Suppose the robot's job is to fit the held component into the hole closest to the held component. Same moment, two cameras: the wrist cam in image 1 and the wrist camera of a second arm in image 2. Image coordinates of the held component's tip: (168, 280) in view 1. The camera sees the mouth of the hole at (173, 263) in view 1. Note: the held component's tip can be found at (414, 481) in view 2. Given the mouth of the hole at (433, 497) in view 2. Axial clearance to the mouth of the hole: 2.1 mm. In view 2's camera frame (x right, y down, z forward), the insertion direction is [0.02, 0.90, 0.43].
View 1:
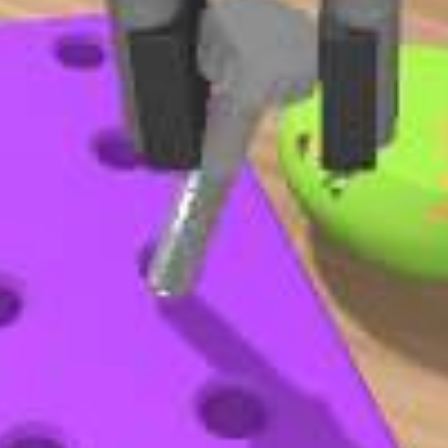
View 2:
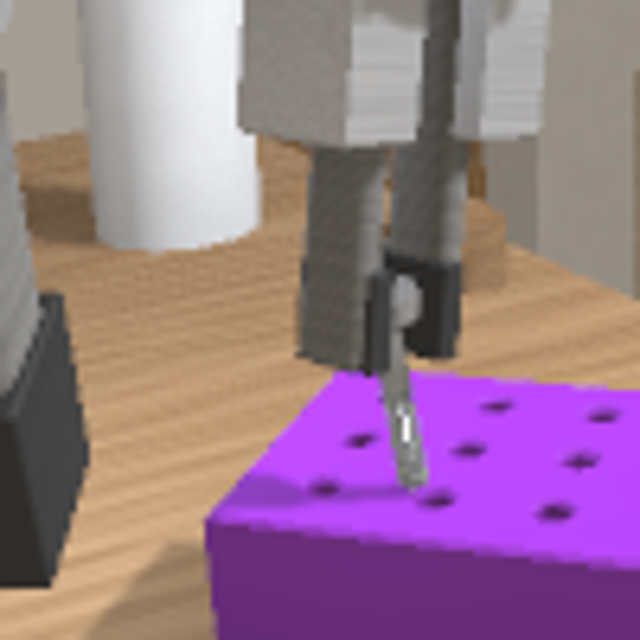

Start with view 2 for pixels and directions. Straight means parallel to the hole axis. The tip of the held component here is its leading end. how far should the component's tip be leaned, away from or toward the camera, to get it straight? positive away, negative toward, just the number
-7°

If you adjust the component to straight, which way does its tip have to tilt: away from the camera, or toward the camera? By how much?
Toward the camera, 7 degrees

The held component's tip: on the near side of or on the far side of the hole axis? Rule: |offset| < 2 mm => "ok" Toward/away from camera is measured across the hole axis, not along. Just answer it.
far side

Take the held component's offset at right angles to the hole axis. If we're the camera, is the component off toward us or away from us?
away from us

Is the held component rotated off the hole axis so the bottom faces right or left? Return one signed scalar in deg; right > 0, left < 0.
7

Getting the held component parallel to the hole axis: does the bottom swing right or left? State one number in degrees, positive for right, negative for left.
-7

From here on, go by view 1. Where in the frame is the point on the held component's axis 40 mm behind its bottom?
(264, 41)

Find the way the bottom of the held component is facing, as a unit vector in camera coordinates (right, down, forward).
[-0.34, 0.74, 0.58]

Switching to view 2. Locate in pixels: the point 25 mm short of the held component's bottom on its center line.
(392, 370)

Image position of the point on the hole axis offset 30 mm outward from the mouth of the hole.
(427, 352)

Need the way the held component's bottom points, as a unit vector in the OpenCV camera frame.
[0.14, 0.83, 0.55]

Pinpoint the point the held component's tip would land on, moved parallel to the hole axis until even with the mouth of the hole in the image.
(414, 490)

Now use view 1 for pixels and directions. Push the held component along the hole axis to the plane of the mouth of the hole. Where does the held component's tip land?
(167, 291)
